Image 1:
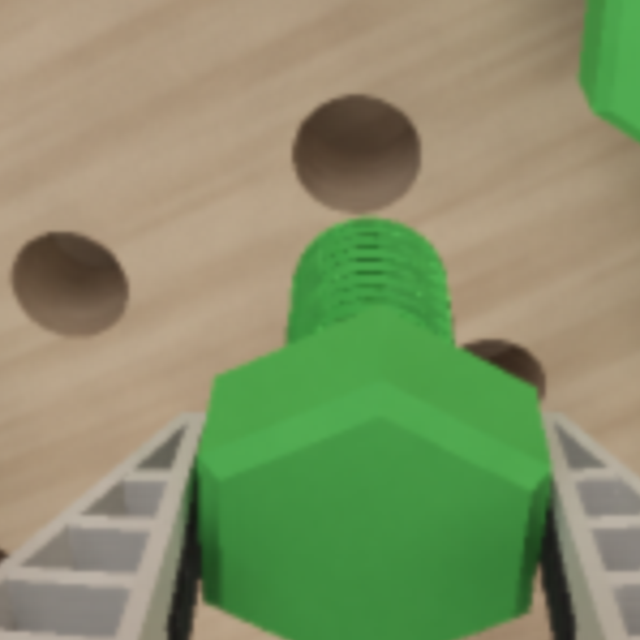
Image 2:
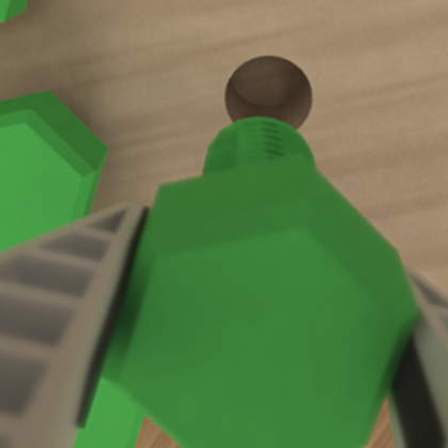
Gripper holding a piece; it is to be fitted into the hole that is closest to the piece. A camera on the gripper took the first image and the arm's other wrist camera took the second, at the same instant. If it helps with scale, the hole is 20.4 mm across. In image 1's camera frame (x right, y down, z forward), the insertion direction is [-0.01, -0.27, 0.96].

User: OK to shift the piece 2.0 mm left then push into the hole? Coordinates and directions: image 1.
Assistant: Yes. It's already straight, so go ahead.
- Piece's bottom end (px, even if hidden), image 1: [370, 283]
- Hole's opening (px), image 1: [357, 155]
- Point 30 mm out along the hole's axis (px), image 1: [355, 240]
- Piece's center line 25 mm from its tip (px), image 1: [370, 392]
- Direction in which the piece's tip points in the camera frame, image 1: [-0.01, -0.27, 0.96]
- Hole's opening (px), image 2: [268, 98]
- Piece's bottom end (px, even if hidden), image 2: [259, 167]
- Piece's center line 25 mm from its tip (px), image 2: [259, 235]
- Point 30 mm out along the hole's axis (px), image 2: [270, 144]
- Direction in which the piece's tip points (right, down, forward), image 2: [0.00, -0.21, 0.98]
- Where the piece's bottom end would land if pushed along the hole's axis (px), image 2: [260, 96]
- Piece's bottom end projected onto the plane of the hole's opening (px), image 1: [369, 154]
